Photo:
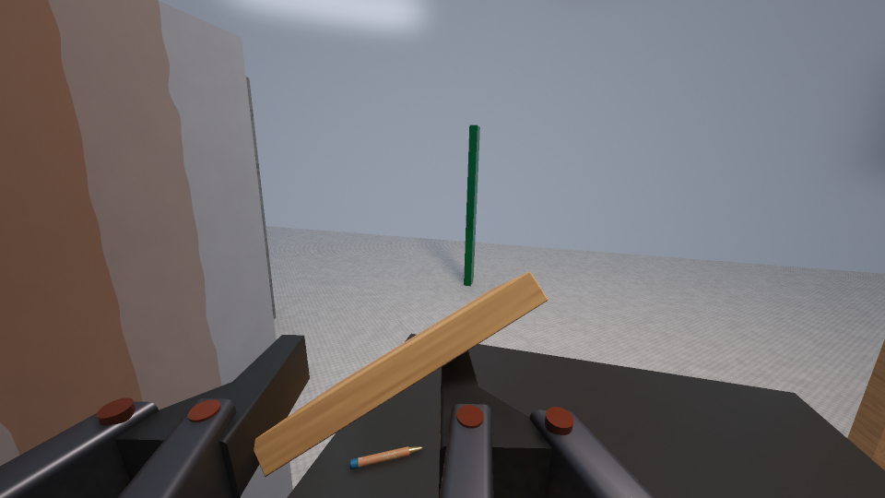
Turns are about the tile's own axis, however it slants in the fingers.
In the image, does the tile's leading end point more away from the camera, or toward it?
Away

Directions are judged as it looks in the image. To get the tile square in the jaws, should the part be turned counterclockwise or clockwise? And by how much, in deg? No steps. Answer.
Clockwise, 32°

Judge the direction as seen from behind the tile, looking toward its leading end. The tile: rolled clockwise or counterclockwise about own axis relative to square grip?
Counterclockwise

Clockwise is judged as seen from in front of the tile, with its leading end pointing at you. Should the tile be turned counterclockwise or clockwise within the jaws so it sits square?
Counterclockwise
